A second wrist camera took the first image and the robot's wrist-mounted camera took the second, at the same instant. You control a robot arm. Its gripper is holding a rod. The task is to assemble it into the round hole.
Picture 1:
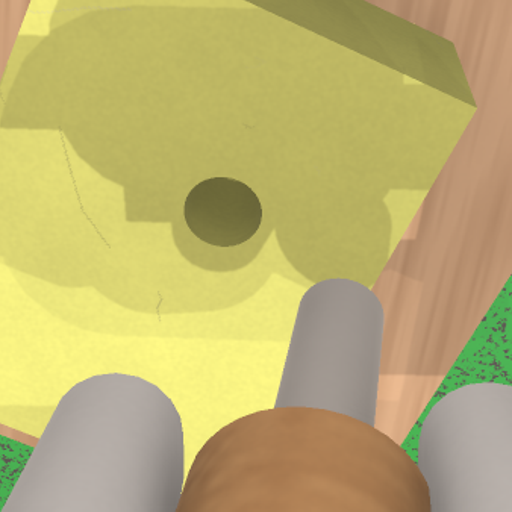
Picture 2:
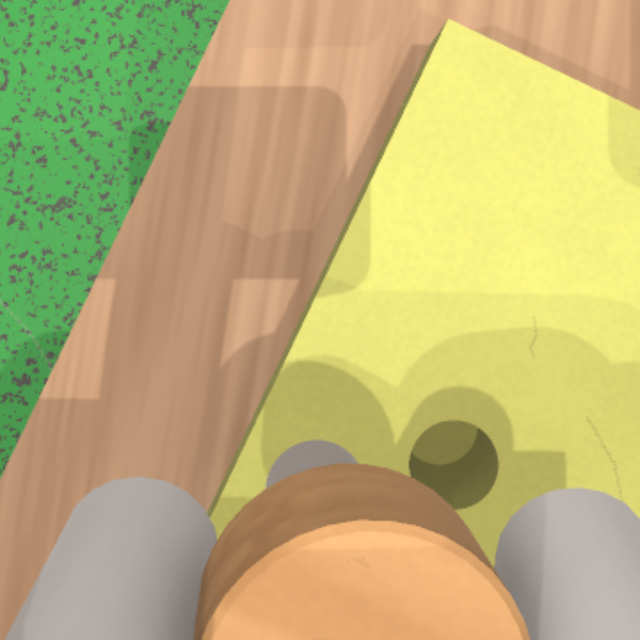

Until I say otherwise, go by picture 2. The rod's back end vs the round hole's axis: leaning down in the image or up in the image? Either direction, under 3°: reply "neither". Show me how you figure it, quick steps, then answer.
Tip at x=314, y=486
30 mm back along its center line: x=346, y=614
If it were straight, that would be at x=303, y=610
The difference has a component of 5.2 px down in the image
At about 14.8 px/mm, that's 5.2 / 14.8 = 0.4 mm
Its back end leans asin(0.4 / 30) = 1° that way, so its tip points up in the image
Answer: neither

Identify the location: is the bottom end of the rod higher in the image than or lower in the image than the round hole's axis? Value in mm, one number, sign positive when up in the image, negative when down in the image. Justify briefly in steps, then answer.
Tip at x=314, y=486, round hole at x=453, y=465
Gap along the axis ≈ 17.5 mm
Pushed straight in, it lands at x=318, y=441
Its miss has a component of 23.5 px up in the image
Scale that way ≈ 9.13 px/mm
Offset = 23.5 / 9.13 = 2.6 mm
Answer: 2.6

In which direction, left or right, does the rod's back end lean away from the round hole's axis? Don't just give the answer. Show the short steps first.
Tip at x=314, y=486
30 mm back along its center line: x=346, y=614
If it were straight, that would be at x=303, y=610
The difference has a component of 42.9 px right
At about 14.76 px/mm, that's 42.9 / 14.76 = 2.9 mm
Its back end leans asin(2.9 / 30) = 6° that way, so its tip points left
Answer: Right

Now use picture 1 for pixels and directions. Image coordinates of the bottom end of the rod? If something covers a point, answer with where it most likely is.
x=341, y=310

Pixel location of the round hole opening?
x=222, y=212

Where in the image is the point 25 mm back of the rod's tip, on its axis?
x=314, y=472

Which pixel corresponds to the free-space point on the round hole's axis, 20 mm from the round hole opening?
x=202, y=300

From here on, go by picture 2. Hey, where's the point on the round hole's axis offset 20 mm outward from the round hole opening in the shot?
x=474, y=521

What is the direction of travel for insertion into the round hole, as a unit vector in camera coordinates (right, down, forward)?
[-0.01, 0.01, 1.00]

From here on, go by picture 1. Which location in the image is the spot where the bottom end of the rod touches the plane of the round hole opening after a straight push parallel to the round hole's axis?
x=341, y=232
